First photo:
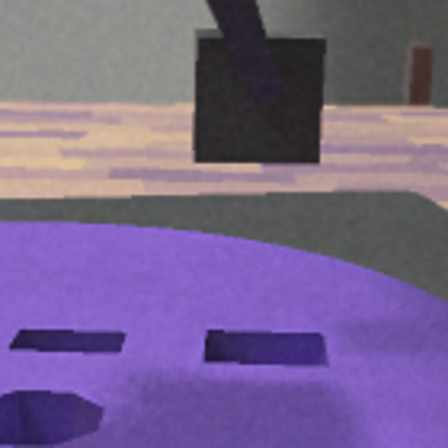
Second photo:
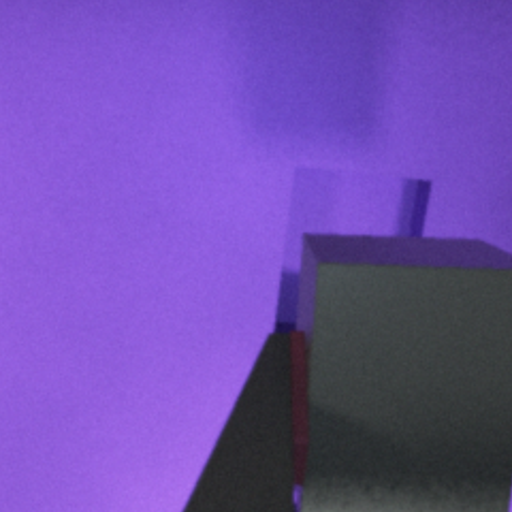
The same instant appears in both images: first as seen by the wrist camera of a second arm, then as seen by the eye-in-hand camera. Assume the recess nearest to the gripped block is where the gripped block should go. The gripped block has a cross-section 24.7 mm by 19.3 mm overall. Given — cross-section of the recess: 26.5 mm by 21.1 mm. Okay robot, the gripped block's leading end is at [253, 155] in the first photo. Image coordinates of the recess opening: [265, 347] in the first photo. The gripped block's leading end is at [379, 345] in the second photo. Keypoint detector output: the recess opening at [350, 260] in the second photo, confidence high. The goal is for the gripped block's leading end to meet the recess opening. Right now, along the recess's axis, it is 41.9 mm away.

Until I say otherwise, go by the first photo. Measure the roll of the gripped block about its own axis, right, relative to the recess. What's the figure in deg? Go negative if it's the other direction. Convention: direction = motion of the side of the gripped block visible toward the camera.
4
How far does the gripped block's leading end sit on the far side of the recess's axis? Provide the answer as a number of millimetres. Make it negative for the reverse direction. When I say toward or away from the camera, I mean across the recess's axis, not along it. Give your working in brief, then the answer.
Leading end at [253, 155], recess at [265, 347]
Gap along the axis ≈ 41.9 mm
Pushed straight in, it lands at [246, 346]
Its miss has a component of 0.4 px farther from the camera
Scale that way ≈ 1.57 px/mm
Offset = 0.4 / 1.57 = 0.3 mm
So: 0.3
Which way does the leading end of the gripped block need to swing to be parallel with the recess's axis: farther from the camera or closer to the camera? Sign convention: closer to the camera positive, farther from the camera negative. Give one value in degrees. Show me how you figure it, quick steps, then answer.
If it were straight, the gripped block would be seen about 80° from end-on
It's seen about 80° from end-on
Its rear end leans 80 - 80 = 0°
So: 0
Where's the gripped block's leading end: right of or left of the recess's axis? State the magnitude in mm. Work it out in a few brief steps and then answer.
Leading end at [253, 155], recess at [265, 347]
Gap along the axis ≈ 41.9 mm
Pushed straight in, it lands at [246, 346]
Its miss has a component of 19.1 px left
Scale that way ≈ 4.6 px/mm
Offset = 19.1 / 4.6 = 4.2 mm
So: Left, 4.2 mm
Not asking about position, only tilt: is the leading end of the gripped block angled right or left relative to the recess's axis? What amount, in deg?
0°
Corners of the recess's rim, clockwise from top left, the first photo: [206, 329], [323, 333], [329, 367], [202, 362]
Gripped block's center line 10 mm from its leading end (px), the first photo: [255, 105]
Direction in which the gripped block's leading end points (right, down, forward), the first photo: [-0.01, 0.94, 0.35]
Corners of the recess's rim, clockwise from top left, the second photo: [294, 165], [432, 180], [402, 349], [272, 335]
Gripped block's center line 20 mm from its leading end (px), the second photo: [408, 392]
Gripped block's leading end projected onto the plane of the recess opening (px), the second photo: [344, 286]
